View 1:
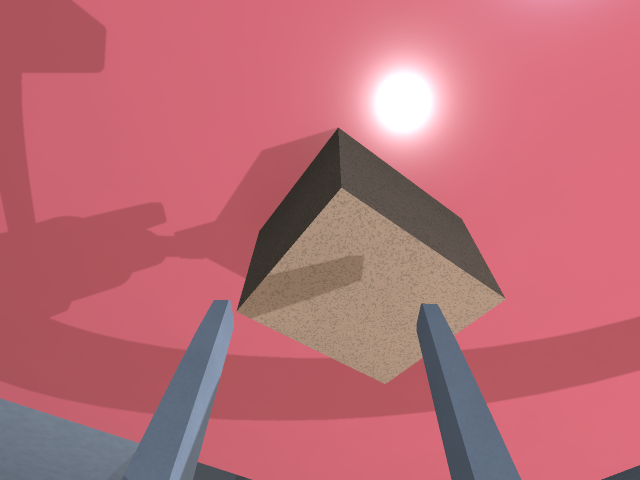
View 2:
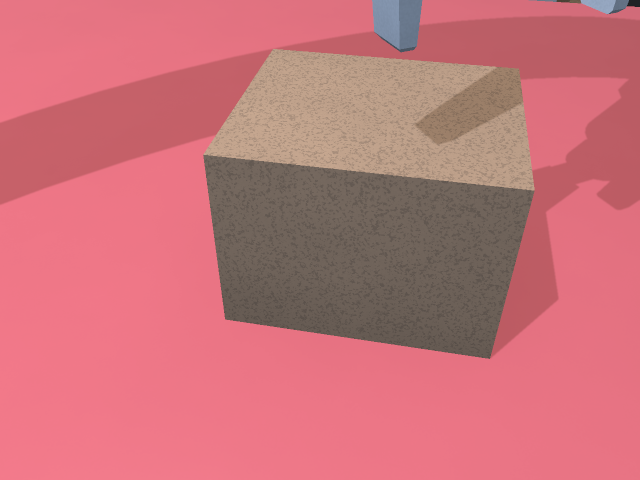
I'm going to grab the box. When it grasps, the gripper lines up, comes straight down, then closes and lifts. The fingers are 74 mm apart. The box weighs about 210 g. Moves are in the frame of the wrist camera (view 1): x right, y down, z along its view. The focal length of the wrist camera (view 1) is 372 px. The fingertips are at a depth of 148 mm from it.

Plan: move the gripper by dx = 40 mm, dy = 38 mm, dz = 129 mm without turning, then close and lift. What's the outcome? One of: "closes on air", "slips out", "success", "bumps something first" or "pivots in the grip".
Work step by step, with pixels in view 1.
Open fingertips: (327, 328) and (426, 330)
Their height above the table: 34 mm
Way in: clear.
The fingers overlap it by 46 mm from their tips.
They meet a corner or a slope.
That's too steep for friction to hold.
Answer: slips out

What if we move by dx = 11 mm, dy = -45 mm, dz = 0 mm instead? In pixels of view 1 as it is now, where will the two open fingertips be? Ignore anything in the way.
(259, 198) and (445, 200)

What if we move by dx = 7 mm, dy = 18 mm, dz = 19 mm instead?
(257, 342) and (422, 346)
